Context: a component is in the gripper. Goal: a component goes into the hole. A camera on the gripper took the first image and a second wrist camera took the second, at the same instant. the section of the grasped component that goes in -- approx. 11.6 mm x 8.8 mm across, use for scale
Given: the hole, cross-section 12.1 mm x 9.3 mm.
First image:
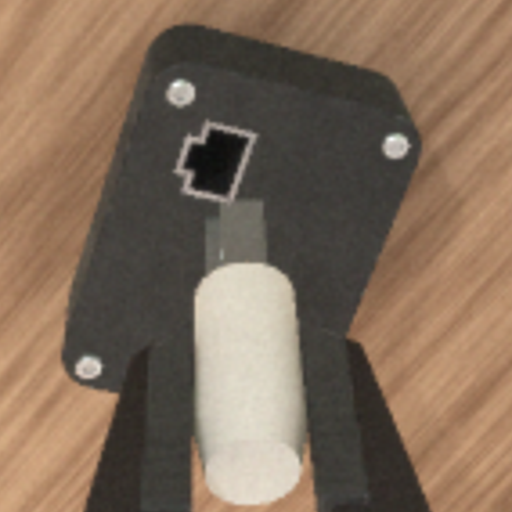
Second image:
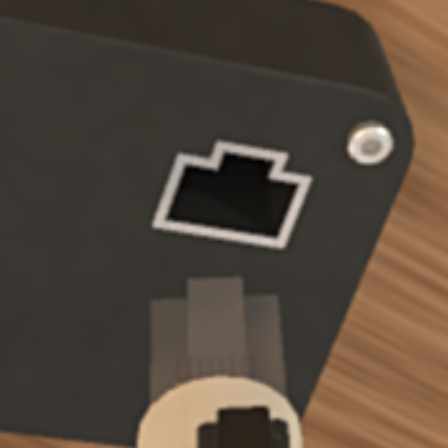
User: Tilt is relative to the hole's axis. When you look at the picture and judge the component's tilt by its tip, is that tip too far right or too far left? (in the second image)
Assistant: The tip is too far right.
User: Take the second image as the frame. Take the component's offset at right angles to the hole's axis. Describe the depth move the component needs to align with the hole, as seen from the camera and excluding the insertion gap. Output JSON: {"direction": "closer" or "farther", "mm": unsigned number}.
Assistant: {"direction": "closer", "mm": 2.2}
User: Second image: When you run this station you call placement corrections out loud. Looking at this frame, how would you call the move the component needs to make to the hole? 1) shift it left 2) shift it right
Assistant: 2
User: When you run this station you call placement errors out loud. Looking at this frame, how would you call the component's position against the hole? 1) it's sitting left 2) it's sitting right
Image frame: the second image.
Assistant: 1
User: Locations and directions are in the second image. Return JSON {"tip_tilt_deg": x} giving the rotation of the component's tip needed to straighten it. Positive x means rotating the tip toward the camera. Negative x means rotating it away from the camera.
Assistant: {"tip_tilt_deg": 3}
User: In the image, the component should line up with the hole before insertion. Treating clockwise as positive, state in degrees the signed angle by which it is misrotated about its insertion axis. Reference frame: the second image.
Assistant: -18°
